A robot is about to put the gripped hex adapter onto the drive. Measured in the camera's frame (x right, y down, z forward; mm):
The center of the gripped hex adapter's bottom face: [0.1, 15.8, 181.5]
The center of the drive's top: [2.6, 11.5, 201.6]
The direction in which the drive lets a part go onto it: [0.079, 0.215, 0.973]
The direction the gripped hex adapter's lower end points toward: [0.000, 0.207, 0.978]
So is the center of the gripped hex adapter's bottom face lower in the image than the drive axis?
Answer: Yes
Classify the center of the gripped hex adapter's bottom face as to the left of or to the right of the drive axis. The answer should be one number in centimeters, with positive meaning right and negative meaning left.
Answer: -0.11
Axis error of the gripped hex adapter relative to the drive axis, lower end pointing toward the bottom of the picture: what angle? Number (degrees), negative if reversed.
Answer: -1
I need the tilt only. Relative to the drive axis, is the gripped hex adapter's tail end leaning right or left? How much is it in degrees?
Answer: 5 degrees right
